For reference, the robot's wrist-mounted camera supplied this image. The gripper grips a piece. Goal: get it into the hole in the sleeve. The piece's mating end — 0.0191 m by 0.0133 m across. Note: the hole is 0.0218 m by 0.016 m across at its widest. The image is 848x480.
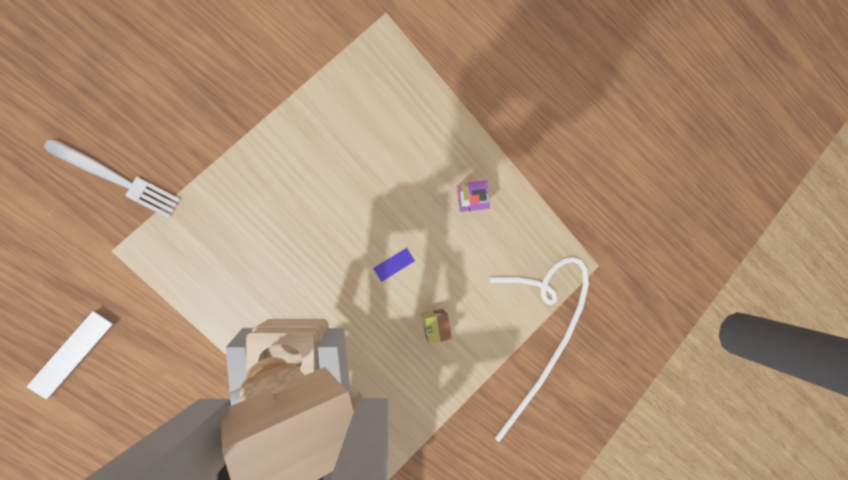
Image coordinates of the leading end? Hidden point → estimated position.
(267, 371)
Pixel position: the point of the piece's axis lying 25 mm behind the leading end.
(274, 389)
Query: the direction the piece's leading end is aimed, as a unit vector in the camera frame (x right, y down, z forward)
[-0.47, 0.02, 0.88]
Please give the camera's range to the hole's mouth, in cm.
21.0 cm
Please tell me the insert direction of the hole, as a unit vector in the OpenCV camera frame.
[-0.02, -0.02, 1.00]
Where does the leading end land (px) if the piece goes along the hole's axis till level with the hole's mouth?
(274, 364)
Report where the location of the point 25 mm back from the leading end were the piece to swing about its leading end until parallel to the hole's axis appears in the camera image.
(243, 394)
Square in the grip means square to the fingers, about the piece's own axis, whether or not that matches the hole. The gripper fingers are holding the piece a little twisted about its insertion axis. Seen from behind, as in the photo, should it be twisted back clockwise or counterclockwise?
Clockwise
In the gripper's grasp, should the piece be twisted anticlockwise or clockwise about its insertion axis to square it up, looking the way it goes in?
Clockwise
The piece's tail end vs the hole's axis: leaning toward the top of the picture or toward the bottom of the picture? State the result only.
Up
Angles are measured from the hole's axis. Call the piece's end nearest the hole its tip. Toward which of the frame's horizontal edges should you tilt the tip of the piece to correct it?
Toward the top edge
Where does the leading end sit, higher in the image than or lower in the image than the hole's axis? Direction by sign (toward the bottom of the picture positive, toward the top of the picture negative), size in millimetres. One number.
2
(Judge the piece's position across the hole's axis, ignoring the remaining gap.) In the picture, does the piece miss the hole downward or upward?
It misses downward in the picture.
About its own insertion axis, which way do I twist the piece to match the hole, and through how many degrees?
Clockwise, through 15 degrees.
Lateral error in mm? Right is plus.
-3 mm
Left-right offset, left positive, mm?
3 mm
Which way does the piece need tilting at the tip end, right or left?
Right
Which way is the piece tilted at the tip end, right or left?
Left
